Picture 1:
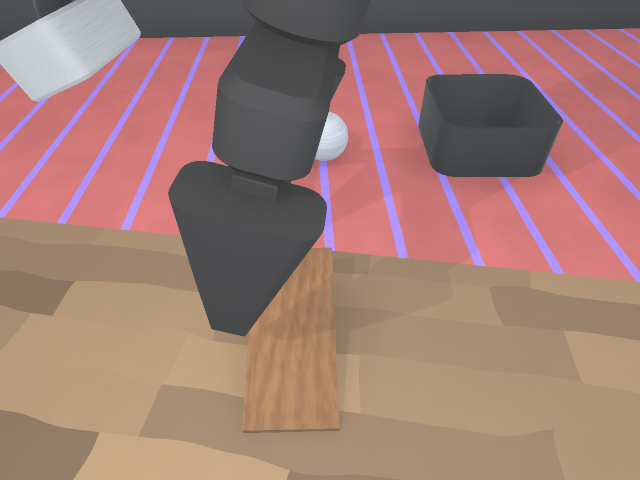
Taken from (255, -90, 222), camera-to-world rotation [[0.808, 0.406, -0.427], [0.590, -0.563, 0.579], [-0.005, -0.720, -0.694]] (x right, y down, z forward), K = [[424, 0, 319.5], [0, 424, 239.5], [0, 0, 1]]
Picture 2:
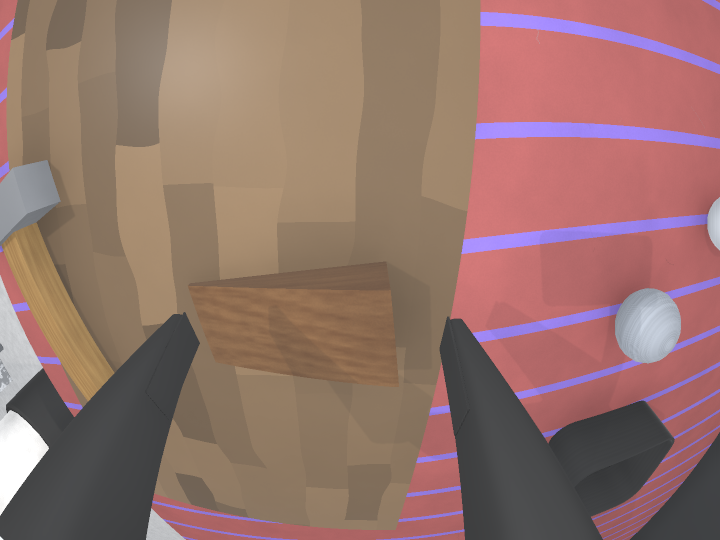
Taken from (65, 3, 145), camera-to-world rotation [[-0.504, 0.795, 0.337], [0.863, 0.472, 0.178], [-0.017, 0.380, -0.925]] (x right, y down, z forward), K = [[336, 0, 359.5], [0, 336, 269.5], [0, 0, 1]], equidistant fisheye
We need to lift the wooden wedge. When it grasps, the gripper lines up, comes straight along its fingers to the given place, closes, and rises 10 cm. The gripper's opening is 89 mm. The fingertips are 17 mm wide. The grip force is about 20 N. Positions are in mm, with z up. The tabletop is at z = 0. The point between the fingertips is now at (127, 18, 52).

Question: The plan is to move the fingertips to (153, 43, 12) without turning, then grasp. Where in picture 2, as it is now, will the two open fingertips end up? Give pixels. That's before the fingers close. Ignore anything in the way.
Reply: (257, 346) and (435, 349)

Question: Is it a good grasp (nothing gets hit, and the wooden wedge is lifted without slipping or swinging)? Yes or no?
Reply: No
